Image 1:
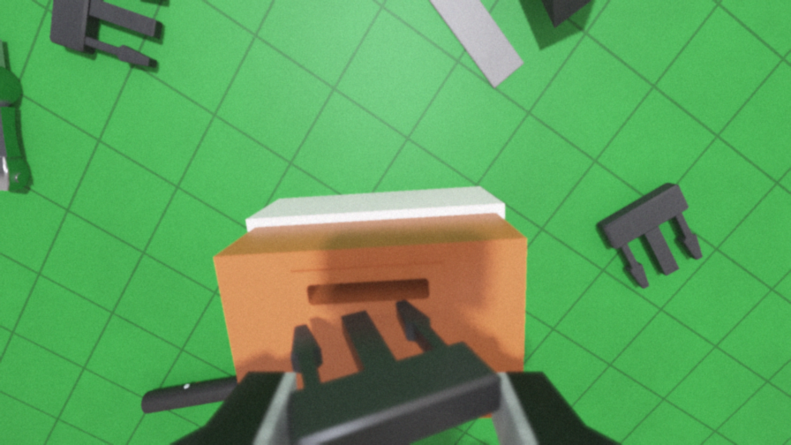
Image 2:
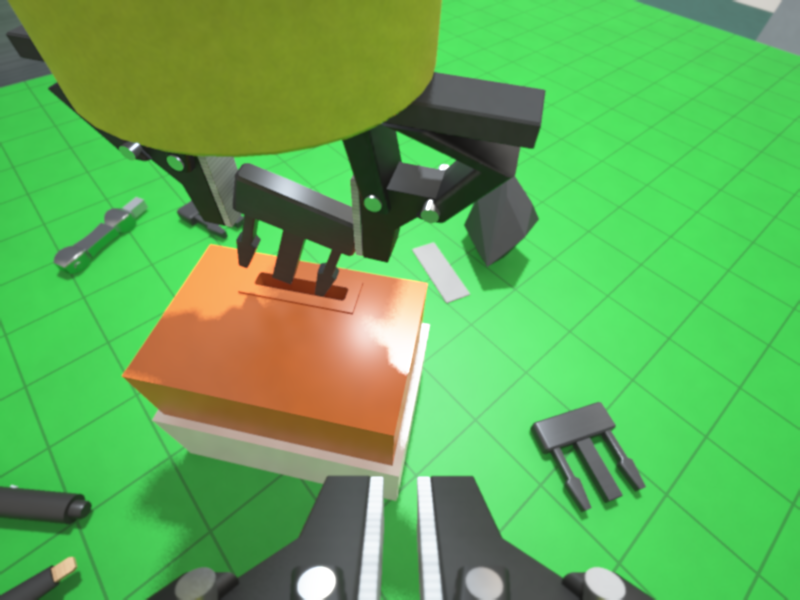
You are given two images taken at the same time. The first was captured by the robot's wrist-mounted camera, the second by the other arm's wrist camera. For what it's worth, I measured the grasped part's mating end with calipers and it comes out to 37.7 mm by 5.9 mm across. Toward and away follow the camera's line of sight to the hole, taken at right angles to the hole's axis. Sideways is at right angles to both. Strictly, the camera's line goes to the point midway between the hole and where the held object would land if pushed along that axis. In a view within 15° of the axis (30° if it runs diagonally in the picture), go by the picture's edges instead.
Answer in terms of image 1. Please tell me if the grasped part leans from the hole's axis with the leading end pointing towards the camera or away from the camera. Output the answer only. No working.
Away
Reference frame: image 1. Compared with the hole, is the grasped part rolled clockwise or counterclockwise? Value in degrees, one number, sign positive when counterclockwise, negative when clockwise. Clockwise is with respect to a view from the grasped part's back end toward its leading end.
1
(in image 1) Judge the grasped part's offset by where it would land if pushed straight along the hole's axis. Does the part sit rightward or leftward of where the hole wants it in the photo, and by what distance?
Leftward, 2.6 mm
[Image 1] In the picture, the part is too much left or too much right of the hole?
Too much left
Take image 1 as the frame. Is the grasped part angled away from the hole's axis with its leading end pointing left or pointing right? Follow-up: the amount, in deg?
Left, 19°
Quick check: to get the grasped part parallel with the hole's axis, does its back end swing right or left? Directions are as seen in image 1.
Left
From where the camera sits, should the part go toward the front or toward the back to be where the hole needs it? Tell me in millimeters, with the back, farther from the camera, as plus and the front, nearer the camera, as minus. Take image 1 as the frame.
-5.1 mm
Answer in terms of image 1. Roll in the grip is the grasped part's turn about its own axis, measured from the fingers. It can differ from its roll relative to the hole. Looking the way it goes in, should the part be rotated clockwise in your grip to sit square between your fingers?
Yes
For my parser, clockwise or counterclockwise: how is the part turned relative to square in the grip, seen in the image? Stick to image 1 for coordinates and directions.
counterclockwise
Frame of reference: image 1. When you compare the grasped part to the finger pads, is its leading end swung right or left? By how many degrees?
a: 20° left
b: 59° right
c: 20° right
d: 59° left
a
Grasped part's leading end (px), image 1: (353,321)
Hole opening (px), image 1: (368,291)
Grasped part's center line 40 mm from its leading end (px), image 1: (401,413)
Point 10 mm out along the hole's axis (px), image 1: (365,307)
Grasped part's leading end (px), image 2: (283,276)
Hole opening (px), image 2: (301,286)
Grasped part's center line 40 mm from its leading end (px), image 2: (303,203)
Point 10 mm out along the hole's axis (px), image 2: (297,270)
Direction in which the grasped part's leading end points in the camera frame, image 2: [-0.36, 0.53, 0.77]
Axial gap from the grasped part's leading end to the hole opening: 10.2 mm
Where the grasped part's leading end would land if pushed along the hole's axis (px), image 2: (288,292)
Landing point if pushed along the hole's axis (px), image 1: (357,304)
